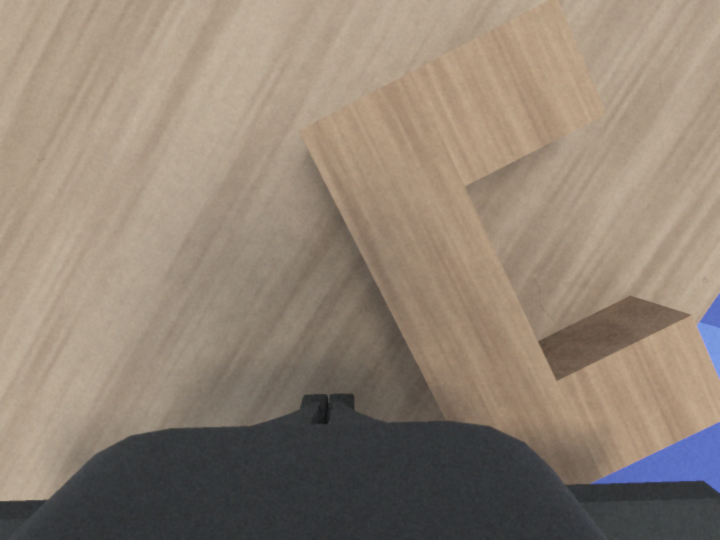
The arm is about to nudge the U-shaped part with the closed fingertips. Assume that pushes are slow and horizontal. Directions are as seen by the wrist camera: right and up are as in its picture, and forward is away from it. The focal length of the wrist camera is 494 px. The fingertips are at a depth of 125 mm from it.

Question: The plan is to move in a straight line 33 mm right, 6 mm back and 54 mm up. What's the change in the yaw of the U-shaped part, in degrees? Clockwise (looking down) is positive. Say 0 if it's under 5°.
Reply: 29

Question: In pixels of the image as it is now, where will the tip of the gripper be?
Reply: [463, 207]

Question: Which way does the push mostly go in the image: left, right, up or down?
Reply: up

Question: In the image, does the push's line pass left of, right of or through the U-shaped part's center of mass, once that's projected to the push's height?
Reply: Left of it

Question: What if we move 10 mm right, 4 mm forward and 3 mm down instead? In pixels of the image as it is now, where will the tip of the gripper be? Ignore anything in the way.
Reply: [367, 428]

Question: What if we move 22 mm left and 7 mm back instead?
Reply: [236, 430]
